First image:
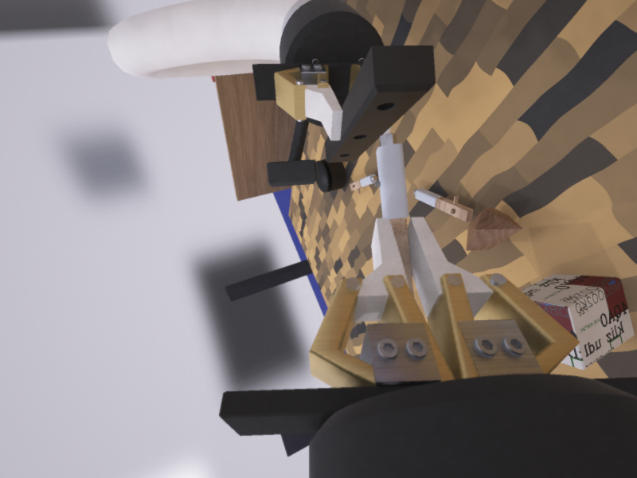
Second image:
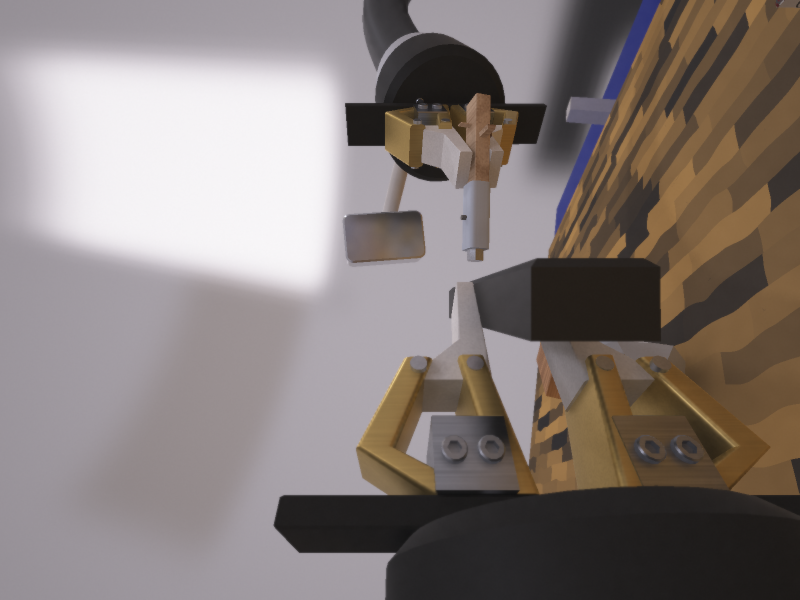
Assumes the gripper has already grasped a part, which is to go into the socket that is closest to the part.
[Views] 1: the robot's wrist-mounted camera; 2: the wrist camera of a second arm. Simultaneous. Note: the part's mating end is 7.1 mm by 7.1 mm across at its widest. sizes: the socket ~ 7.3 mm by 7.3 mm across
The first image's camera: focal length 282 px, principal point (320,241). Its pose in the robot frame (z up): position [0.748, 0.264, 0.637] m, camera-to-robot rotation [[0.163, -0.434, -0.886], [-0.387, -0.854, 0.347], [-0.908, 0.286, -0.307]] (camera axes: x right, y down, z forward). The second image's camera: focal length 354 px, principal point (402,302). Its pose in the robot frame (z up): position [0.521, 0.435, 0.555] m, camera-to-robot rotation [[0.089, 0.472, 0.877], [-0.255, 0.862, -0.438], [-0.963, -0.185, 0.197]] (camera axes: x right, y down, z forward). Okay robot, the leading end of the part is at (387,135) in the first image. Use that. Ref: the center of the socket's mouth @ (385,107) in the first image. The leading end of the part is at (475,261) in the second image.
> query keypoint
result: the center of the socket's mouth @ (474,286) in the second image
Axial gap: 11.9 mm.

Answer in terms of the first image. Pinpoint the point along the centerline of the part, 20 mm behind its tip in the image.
(392,181)
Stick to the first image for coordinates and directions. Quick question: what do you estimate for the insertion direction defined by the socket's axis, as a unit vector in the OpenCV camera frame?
[-0.09, -0.99, -0.06]
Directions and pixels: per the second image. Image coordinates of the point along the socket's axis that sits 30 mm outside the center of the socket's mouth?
(473,223)
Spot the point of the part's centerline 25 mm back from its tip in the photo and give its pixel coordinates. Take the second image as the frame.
(476,208)
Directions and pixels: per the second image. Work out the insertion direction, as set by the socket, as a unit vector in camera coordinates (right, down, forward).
[0.00, 1.00, -0.01]
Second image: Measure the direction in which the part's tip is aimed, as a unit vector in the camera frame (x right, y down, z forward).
[-0.02, 1.00, -0.01]
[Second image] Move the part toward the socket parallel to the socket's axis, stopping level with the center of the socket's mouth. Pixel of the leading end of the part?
(475,285)
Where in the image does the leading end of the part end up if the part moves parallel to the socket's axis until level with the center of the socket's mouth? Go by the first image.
(385,108)
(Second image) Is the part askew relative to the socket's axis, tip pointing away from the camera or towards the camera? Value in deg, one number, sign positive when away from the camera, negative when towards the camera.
0
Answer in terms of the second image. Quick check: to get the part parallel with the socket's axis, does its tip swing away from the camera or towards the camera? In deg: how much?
0 degrees
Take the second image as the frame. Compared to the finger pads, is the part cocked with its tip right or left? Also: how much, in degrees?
5 degrees left
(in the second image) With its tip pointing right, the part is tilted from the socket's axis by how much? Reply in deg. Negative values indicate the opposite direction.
-1
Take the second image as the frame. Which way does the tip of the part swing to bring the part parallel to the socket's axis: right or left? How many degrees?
1 degree right
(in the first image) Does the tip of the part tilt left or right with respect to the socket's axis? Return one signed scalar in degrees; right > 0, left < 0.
-1
